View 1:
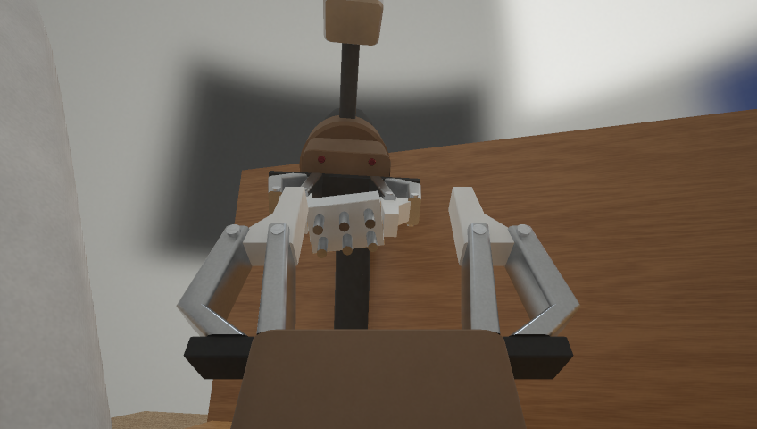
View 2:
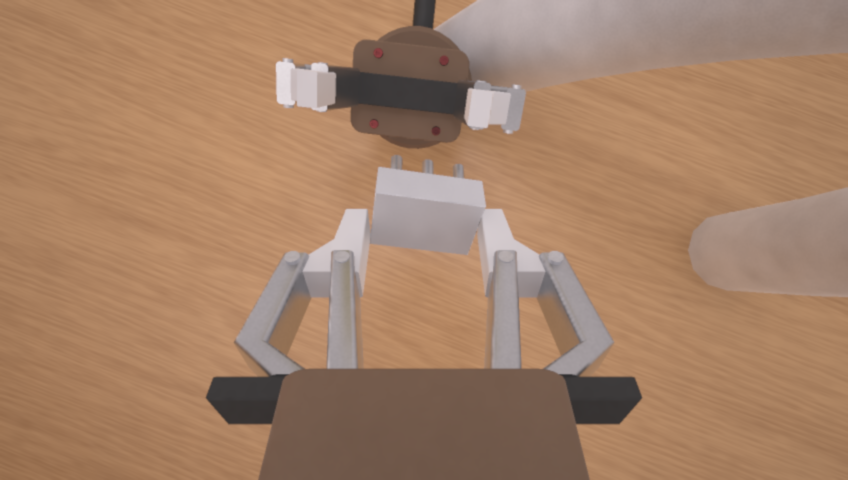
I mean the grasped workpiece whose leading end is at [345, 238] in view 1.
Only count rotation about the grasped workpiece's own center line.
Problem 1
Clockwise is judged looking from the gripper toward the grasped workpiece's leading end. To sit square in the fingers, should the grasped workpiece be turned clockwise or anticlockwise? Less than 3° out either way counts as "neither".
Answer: Anticlockwise
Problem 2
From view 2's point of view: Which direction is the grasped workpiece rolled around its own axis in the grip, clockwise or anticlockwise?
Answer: Clockwise
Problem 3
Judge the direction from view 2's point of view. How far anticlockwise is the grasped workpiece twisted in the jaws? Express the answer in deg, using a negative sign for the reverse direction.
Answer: -10
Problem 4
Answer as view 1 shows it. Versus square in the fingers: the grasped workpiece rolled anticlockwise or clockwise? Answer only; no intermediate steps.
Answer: Anticlockwise
